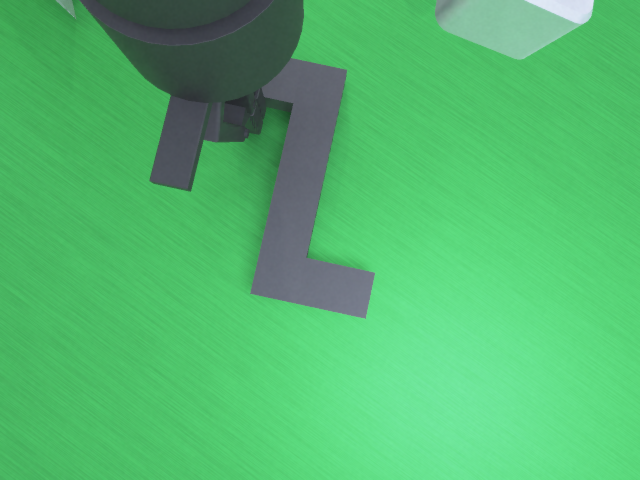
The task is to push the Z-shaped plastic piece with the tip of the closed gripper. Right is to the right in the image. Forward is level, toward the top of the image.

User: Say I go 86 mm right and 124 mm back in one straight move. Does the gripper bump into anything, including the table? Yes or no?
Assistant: Yes
